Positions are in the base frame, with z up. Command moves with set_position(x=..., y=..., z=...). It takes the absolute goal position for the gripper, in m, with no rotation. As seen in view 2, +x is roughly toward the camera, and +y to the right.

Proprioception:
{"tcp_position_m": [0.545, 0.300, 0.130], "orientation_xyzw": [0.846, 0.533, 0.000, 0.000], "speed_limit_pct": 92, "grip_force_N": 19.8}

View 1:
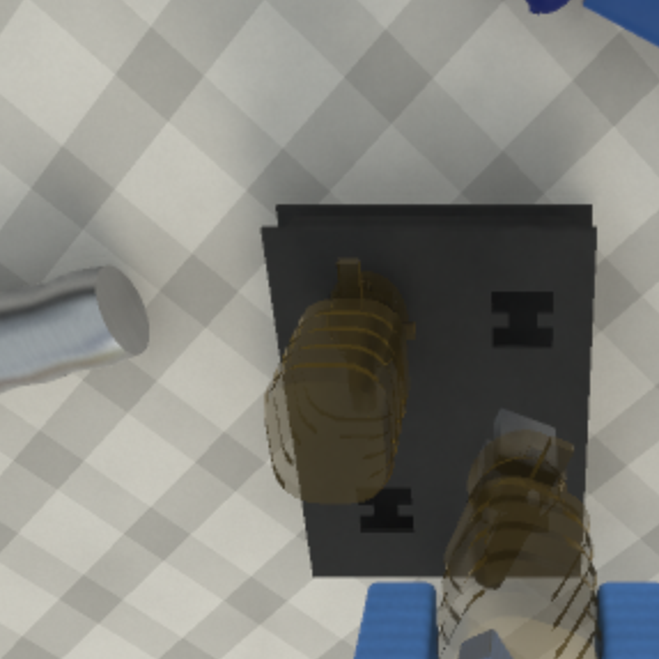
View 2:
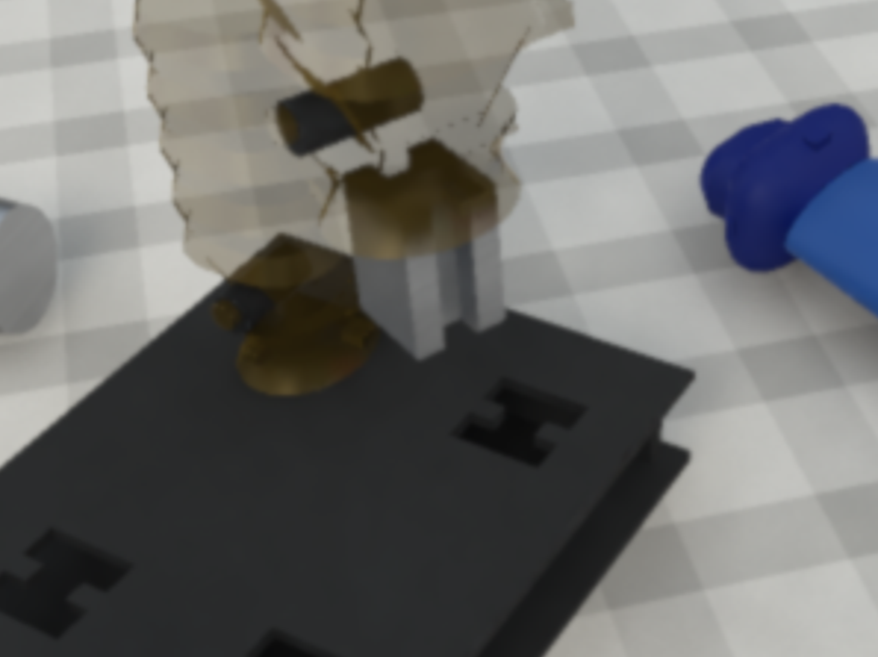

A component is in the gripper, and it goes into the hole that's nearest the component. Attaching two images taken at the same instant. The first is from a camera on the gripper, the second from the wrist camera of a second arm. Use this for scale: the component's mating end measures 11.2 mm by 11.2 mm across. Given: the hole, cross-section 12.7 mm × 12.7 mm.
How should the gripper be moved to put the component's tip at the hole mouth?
set_position(x=0.533, y=0.307, z=0.105)
